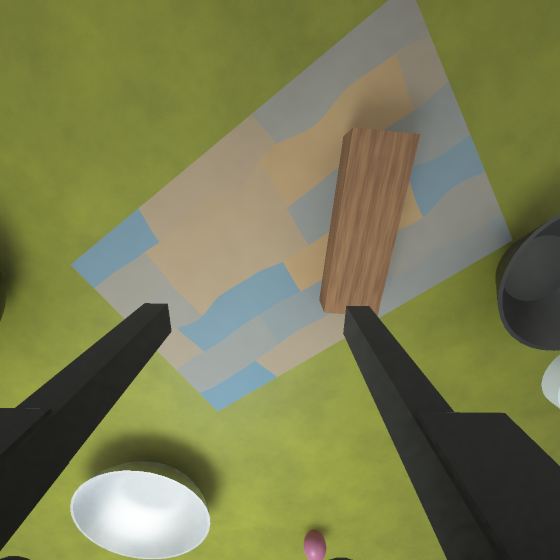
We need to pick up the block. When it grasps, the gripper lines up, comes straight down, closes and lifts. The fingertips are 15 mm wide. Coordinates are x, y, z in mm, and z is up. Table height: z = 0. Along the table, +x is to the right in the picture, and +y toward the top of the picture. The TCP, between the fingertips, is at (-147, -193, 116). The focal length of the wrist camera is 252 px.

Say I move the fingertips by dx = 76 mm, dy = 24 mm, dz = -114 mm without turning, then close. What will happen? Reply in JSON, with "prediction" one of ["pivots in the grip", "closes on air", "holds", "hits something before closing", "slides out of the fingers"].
{"prediction": "holds"}
